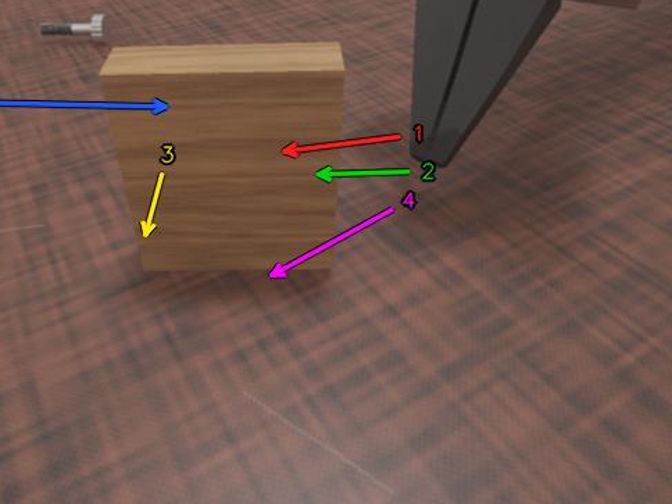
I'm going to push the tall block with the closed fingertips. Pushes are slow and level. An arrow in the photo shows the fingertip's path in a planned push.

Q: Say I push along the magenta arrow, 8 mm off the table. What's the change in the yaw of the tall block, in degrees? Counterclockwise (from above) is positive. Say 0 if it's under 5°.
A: -25

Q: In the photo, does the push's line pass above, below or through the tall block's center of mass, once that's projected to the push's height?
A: Below it

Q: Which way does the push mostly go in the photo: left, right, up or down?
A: left

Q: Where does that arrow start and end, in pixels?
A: From (391, 209) to (272, 275)
